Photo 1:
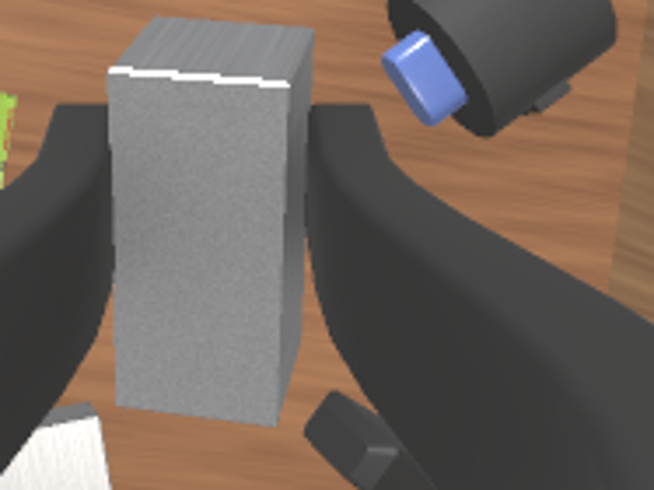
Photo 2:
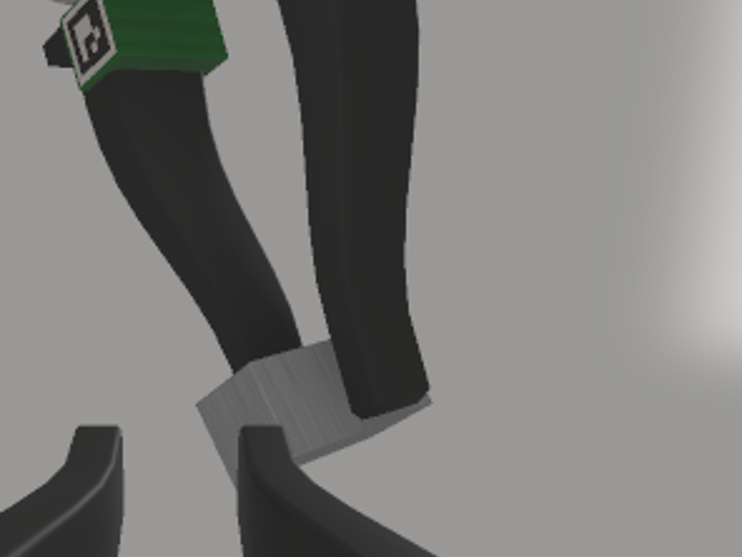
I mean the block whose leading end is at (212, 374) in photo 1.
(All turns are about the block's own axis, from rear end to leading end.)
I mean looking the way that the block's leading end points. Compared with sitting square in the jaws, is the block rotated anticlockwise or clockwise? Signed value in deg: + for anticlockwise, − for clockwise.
-12
